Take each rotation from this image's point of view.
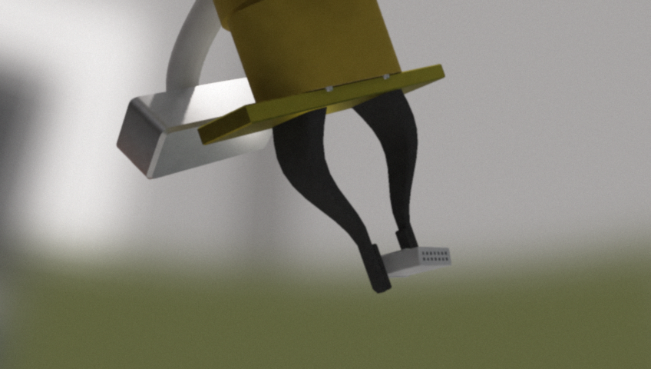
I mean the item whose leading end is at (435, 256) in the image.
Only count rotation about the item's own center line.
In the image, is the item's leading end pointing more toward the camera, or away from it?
Toward
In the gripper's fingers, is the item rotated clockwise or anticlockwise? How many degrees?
Clockwise, 18 degrees
